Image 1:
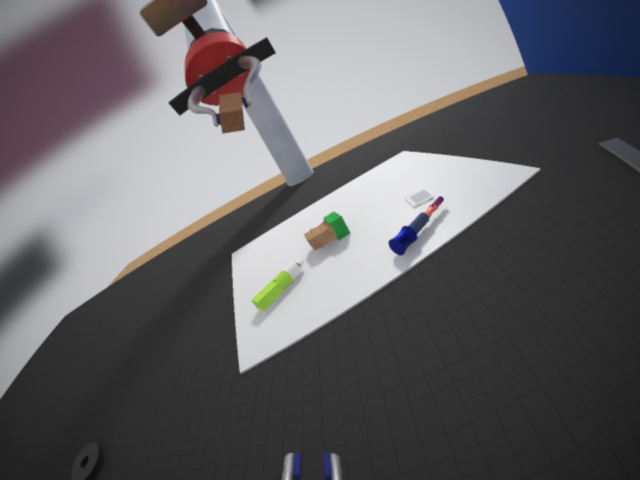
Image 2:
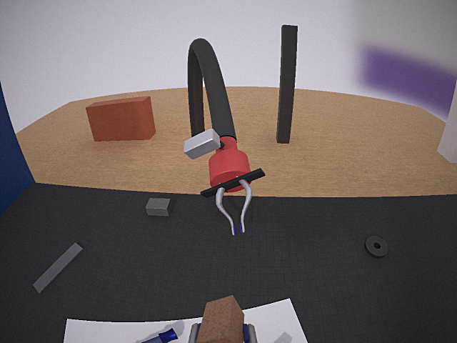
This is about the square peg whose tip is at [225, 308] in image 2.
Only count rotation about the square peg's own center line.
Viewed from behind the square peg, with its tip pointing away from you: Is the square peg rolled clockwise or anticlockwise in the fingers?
Anticlockwise
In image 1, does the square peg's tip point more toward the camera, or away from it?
Toward
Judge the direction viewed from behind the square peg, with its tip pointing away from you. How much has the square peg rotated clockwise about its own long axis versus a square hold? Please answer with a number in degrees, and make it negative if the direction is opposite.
-26
